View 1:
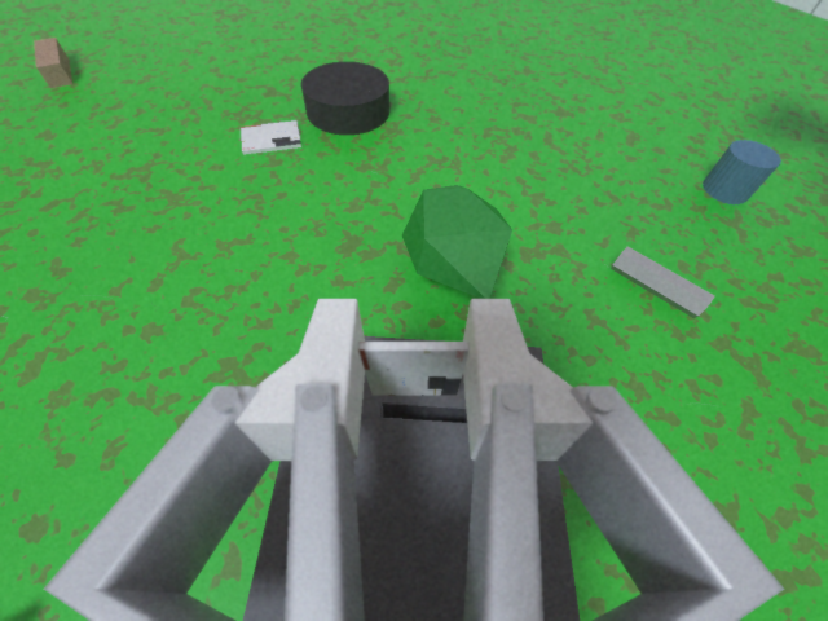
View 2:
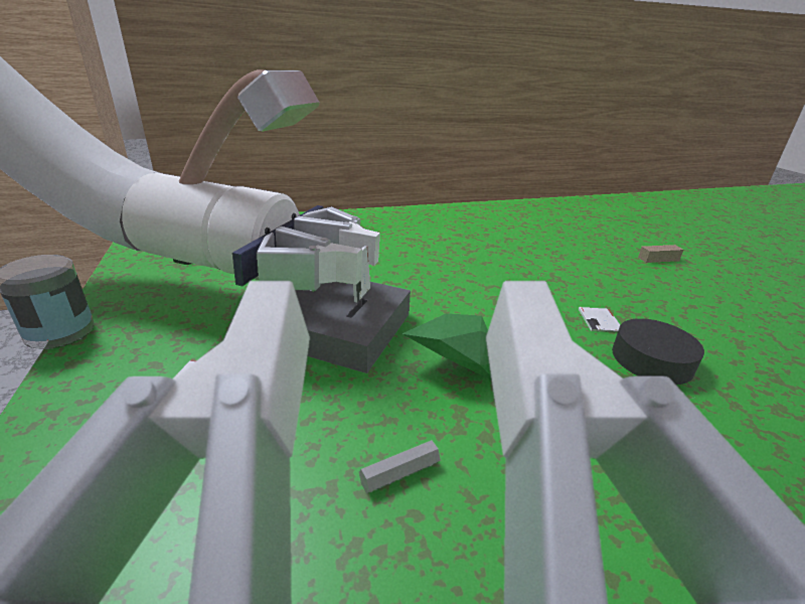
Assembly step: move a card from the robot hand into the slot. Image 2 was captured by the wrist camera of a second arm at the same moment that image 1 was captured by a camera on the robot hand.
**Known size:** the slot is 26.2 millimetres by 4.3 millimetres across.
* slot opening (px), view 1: (425,412)
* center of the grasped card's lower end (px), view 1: (414,392)
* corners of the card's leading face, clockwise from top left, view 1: (372,388), (456,388), (456,395), (372,395)
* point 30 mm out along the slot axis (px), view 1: (432,368)
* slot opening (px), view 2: (357,307)
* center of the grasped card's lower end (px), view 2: (362,294)
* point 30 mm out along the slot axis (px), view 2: (356,269)
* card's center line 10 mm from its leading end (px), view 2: (361,281)
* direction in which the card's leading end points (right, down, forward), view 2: [0.04, 0.90, 0.43]
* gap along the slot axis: 9 mm
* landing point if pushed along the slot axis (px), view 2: (362,306)
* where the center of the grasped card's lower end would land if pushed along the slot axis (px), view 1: (413,403)
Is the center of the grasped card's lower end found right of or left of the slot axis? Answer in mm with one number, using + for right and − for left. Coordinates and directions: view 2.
4
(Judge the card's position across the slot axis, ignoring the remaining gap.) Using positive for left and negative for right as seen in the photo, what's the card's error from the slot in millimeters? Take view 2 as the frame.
-4 mm
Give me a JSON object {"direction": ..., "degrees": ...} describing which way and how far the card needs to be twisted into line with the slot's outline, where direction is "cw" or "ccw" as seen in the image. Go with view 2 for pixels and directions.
{"direction": "cw", "degrees": 3}
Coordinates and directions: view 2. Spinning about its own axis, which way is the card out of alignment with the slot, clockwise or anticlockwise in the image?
It's out anticlockwise.
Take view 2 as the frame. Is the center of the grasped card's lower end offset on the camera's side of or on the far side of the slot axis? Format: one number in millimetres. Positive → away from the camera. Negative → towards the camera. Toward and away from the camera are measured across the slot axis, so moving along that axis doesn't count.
2
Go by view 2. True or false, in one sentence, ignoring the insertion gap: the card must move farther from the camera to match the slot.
False, it must not move farther from the camera.
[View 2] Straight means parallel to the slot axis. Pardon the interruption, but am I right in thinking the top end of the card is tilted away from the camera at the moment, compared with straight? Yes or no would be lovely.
Yes
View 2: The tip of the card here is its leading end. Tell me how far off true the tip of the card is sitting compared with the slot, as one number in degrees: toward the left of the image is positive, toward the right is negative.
-4°
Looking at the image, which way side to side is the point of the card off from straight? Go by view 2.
Right
